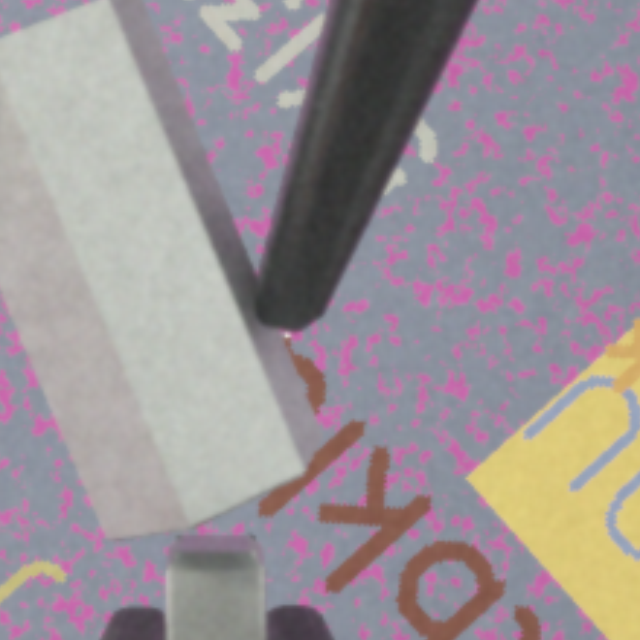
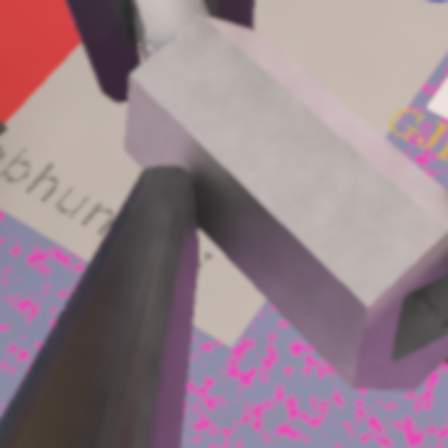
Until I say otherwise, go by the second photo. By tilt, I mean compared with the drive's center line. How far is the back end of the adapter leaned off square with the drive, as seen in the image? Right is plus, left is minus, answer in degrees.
22°
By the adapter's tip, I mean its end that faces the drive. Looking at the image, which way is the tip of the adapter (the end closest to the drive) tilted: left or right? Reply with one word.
left
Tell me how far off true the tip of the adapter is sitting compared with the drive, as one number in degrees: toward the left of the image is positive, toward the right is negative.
22°
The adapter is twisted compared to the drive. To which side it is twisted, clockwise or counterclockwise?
Clockwise
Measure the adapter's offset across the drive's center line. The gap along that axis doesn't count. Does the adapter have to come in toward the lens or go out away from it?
out
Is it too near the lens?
Yes
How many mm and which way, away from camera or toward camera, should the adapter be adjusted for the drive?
1.4 mm away from the camera.
